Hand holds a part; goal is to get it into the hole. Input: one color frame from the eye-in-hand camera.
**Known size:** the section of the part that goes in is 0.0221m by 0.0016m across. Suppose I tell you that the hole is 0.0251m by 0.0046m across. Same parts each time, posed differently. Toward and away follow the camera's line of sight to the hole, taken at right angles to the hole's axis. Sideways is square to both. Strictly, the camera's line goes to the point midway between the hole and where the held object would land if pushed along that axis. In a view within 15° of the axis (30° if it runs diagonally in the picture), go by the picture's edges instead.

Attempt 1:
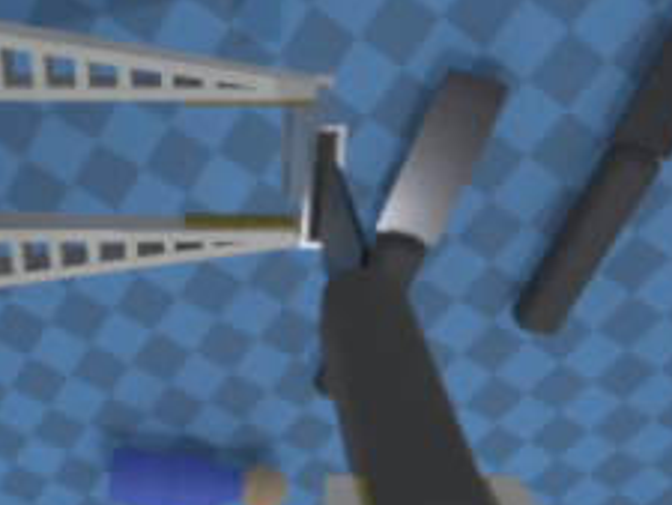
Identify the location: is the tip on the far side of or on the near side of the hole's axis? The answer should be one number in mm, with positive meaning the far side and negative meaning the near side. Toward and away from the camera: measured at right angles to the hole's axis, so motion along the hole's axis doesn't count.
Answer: 0.0
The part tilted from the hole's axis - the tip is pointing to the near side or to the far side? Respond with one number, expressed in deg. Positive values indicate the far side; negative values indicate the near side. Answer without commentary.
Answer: 0
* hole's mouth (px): (322, 189)
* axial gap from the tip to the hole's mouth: 4.7 mm

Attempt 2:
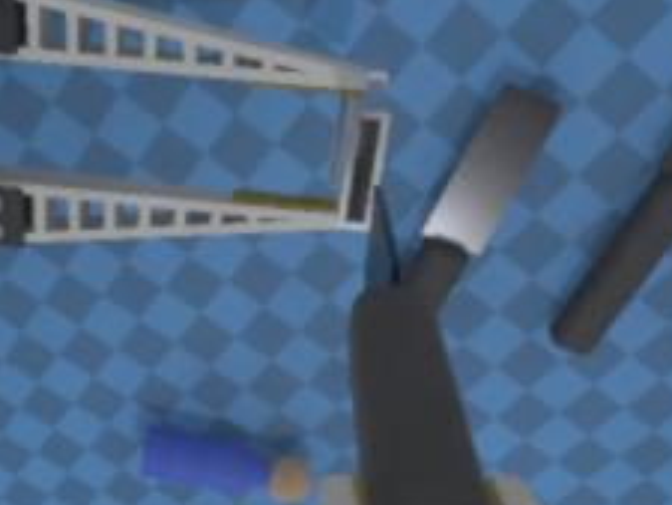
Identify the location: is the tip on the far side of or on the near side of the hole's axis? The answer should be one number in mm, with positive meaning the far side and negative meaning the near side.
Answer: 6.0
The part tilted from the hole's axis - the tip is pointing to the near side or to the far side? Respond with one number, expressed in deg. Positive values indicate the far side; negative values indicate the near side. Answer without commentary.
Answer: 2
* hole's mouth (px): (363, 172)
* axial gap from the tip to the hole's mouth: 21.0 mm

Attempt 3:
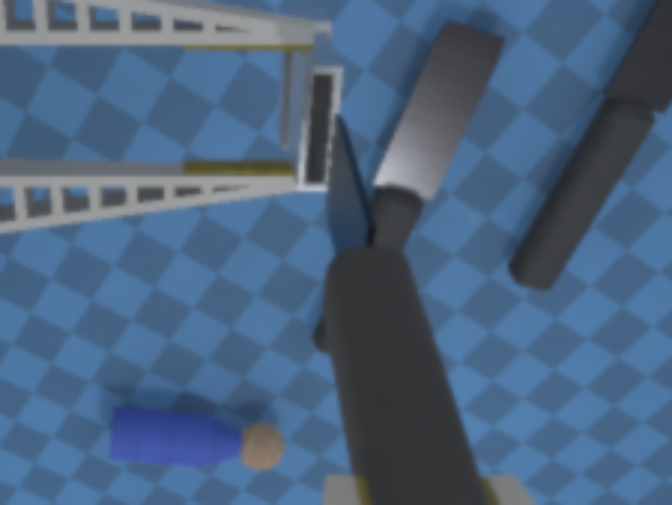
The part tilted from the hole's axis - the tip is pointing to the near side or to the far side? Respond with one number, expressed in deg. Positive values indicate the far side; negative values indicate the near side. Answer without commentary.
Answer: -3
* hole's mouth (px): (319, 131)
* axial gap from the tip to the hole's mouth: 17.3 mm

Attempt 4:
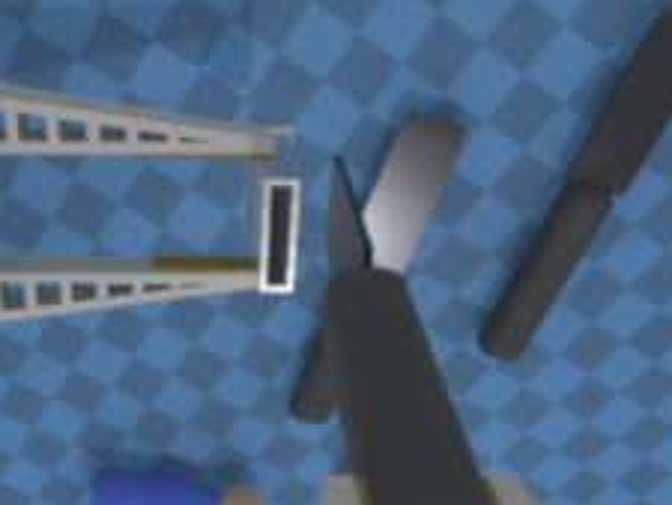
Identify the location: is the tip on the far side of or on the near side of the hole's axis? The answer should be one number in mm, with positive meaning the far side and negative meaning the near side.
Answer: -10.9
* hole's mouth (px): (279, 237)
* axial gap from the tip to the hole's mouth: 11.2 mm

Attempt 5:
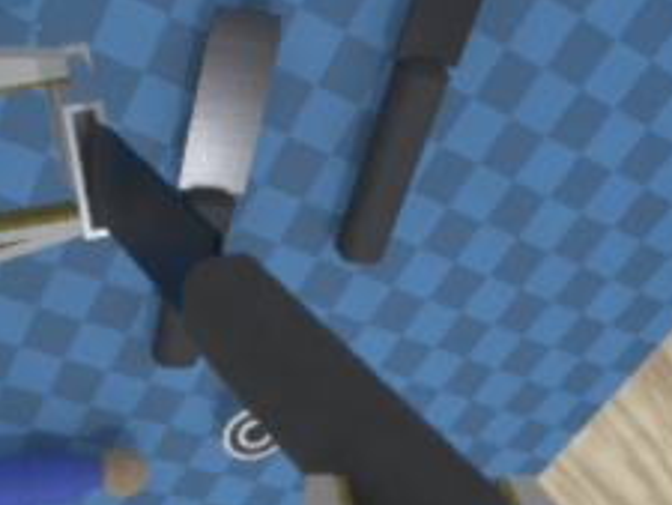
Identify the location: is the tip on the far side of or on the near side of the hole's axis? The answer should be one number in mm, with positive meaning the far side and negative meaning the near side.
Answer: -1.9
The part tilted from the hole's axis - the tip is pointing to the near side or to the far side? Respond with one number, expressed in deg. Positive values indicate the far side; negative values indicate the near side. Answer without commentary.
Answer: -7
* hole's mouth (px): (94, 172)
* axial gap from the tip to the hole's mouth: 0.8 mm

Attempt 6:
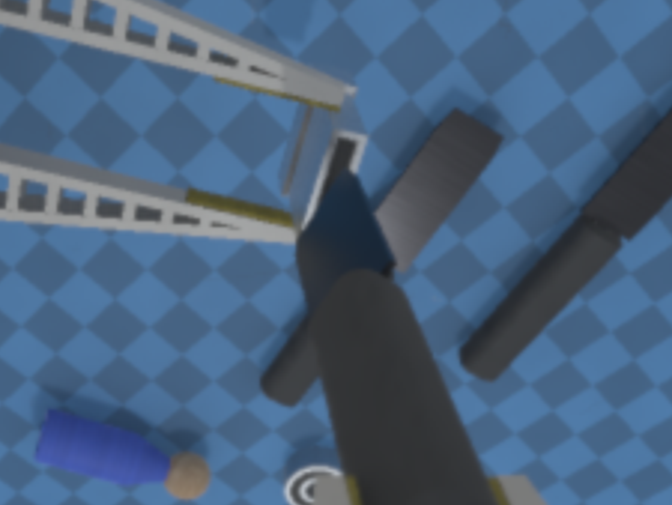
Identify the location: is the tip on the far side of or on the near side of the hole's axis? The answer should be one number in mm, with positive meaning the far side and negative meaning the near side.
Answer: -1.7
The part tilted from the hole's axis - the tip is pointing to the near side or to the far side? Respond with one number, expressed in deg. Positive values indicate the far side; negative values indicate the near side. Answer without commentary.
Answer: 1
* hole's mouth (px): (331, 193)
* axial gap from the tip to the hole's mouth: 8.9 mm

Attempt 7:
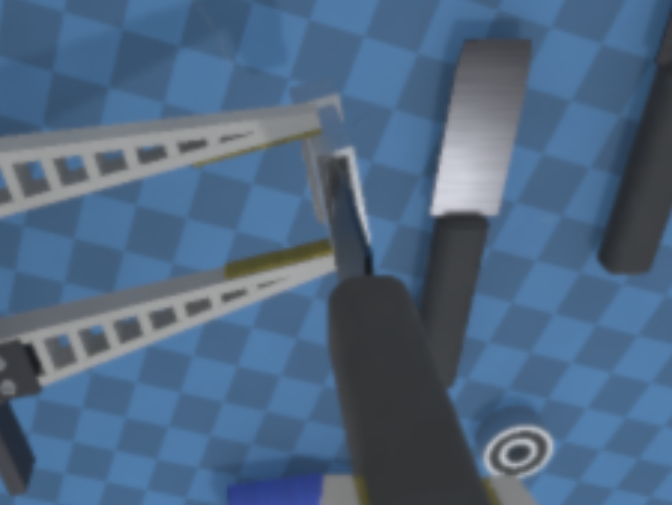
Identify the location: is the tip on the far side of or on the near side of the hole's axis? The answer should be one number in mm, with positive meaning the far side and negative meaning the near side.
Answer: -1.7
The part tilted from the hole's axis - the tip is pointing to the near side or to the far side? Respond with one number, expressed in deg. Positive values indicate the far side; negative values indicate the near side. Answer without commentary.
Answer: 2
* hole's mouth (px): (345, 212)
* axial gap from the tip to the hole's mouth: 0.4 mm

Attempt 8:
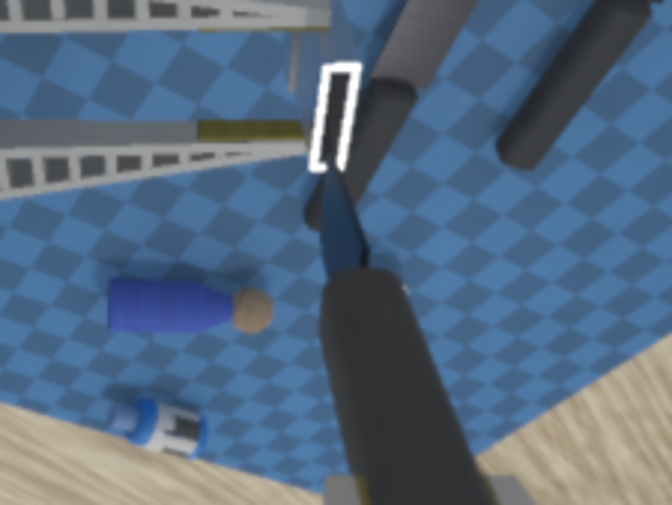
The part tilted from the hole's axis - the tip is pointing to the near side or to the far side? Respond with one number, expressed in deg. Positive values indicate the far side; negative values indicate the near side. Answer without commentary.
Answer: 18
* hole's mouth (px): (334, 119)
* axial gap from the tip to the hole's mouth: 28.5 mm
